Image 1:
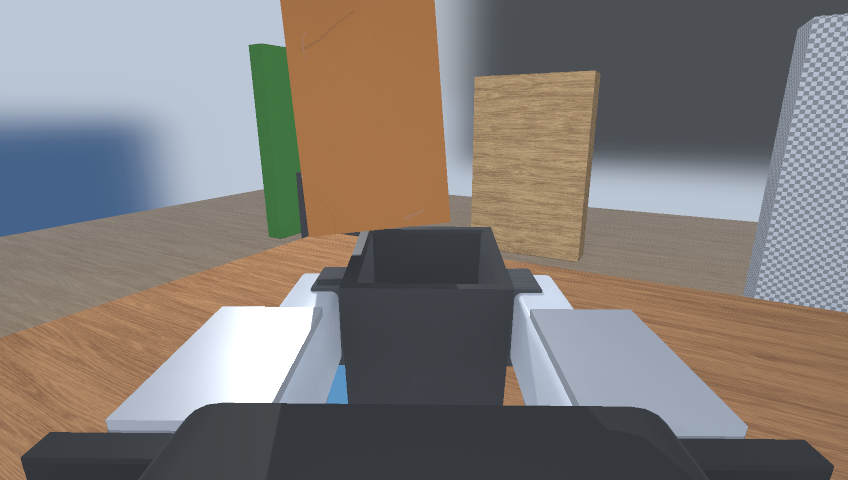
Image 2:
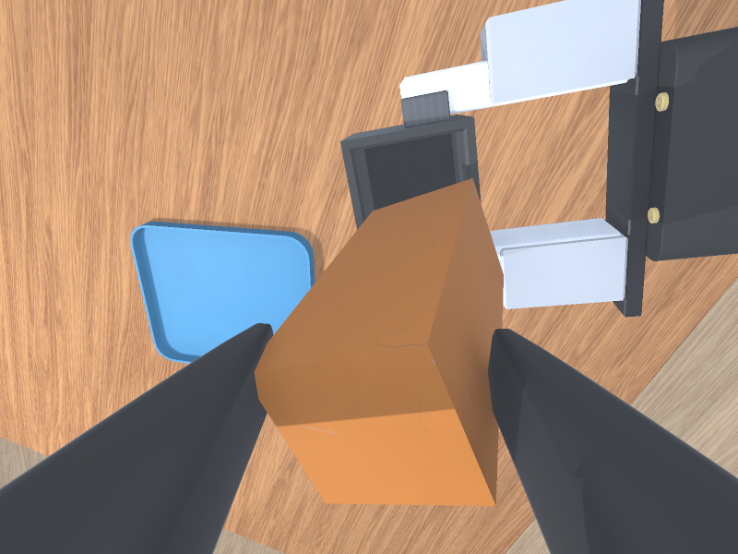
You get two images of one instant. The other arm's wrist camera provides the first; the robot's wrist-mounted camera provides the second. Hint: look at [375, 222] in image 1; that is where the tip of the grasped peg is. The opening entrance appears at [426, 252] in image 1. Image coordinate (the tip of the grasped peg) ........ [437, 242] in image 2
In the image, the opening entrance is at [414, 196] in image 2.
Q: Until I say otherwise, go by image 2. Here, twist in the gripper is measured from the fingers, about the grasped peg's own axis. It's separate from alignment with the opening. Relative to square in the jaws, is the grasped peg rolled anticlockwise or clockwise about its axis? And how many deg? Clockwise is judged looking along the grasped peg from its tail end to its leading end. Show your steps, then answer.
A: Across its leading end, its midline runs from [391, 255] to [489, 229]
Square in the fingers, that would run from [387, 236] to [490, 249]
So it's rolled about 24° anticlockwise
So: Anticlockwise, 24°
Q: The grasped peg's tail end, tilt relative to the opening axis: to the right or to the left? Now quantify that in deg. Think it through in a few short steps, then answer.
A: Leading end at [437, 242]
50 mm back along its center line: [405, 332]
If it were straight, that would be at [456, 312]
The difference has a component of 49.0 px to the left
At about 4.5 px/mm, that's 49.0 / 4.5 = 10.9 mm
Its tail end leans asin(10.9 / 50) = 13° that way, so its leading end points to the right
So: Left, 13°
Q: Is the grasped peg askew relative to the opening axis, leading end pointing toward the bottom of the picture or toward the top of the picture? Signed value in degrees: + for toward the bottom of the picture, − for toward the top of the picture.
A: -7
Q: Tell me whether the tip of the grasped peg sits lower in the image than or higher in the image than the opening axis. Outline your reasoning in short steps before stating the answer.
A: Leading end at [437, 242], opening at [414, 196]
Gap along the axis ≈ 11.3 mm
Pushed straight in, it lands at [434, 233]
Its miss has a component of 36.7 px toward the bottom of the picture
Scale that way ≈ 2.82 px/mm
Offset = 36.7 / 2.82 = 13.0 mm
So: Lower
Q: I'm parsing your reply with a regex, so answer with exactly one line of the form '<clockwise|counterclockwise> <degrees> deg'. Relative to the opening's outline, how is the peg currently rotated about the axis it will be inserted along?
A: counterclockwise 12 deg
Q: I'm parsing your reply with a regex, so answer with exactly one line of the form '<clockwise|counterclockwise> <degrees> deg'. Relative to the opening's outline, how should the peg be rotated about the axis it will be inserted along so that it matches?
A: clockwise 12 deg
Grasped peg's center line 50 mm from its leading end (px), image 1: [356, 30]
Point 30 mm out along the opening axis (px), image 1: [427, 151]
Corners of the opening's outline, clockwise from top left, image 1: [372, 230], [481, 230], [496, 282], [356, 281]
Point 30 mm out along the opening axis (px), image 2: [418, 217]
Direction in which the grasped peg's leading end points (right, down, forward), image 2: [0.28, -0.48, 0.83]
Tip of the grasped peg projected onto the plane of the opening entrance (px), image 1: [376, 259]
